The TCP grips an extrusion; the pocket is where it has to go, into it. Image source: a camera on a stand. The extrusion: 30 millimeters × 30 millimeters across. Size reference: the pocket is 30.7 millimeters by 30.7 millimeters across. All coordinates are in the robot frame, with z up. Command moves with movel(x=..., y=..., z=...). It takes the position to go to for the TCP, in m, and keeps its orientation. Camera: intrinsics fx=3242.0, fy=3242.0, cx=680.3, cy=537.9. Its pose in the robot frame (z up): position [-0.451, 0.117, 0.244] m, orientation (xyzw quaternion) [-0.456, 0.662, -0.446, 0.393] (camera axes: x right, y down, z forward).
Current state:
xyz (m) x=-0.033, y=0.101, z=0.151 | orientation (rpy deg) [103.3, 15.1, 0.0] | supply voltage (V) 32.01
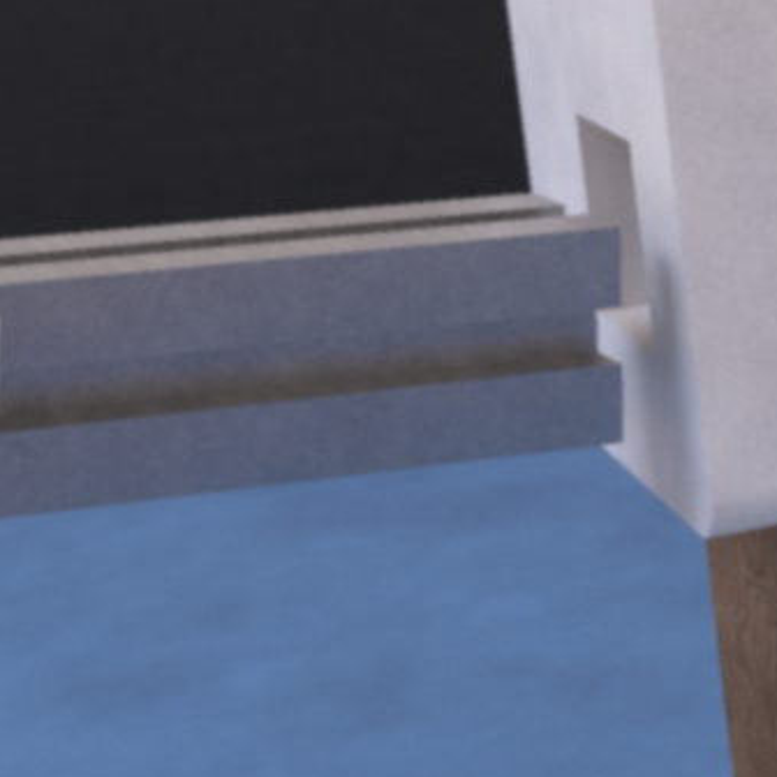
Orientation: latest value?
[103.3, 15.1, 0.0]
